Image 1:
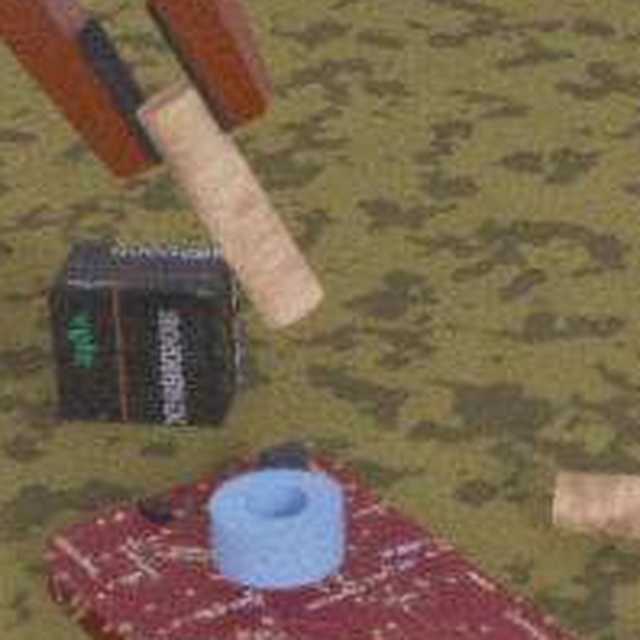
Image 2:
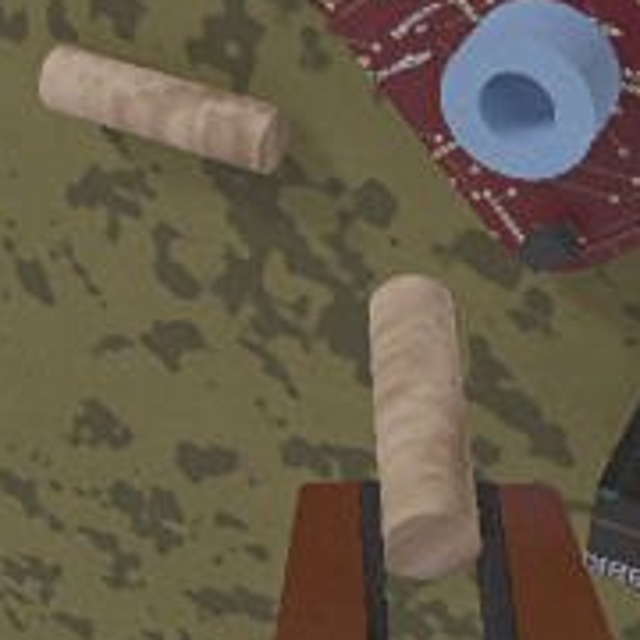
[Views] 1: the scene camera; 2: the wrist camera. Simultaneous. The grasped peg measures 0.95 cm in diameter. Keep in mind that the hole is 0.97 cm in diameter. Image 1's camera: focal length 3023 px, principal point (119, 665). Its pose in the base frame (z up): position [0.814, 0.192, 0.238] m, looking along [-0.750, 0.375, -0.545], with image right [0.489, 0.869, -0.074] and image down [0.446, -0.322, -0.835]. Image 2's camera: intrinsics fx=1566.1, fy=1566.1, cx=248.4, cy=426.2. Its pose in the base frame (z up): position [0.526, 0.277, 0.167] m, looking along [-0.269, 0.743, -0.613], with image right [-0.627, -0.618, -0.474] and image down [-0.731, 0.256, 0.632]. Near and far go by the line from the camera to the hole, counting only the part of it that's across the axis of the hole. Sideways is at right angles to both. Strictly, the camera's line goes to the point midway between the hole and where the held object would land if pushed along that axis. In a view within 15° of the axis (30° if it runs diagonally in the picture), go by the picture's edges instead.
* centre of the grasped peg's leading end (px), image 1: (294, 308)
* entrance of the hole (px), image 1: (276, 502)
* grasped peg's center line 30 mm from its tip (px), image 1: (189, 136)
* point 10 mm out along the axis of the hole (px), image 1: (273, 442)
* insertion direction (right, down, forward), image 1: [0.07, 0.84, 0.55]
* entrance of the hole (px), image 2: (516, 108)
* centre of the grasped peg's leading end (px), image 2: (410, 308)
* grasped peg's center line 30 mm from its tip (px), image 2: (427, 497)
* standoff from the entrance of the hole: 26 mm
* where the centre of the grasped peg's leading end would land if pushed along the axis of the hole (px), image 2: (496, 186)
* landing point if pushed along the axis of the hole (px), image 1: (301, 463)

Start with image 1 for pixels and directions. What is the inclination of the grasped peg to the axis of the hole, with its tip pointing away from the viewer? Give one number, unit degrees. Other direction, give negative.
-5

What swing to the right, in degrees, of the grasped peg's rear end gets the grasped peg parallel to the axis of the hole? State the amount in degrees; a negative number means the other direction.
27

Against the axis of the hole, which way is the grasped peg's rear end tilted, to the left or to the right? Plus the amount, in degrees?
left, 27°

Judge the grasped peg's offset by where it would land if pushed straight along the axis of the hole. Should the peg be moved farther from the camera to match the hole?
No

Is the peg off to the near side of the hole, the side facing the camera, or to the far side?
far

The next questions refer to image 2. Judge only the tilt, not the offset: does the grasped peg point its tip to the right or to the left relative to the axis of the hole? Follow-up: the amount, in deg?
left, 24°
